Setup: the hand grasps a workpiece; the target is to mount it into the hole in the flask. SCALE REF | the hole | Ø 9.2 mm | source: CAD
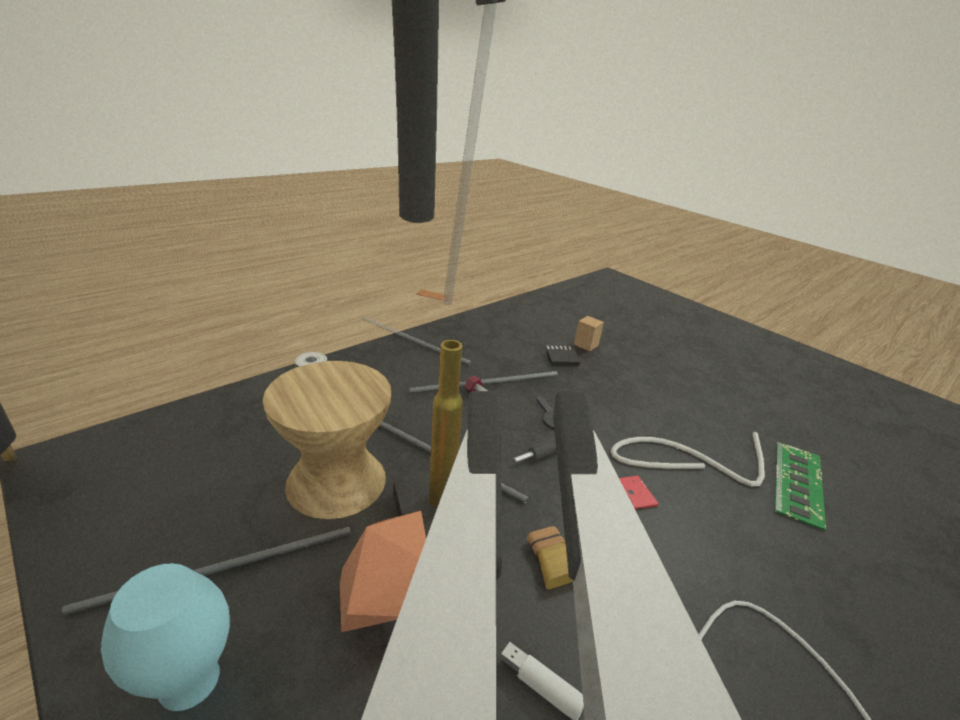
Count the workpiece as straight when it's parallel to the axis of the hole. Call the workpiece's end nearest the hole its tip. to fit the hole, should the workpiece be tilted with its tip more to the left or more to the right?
right

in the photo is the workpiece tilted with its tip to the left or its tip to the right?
left

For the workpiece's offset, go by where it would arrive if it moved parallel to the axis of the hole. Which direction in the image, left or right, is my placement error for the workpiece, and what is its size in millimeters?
Left, 4 mm

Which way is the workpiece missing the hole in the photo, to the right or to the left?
It's missing it to the left.

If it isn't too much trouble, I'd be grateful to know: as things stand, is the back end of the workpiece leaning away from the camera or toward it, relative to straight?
Toward

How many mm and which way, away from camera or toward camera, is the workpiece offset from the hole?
2 mm away from the camera.
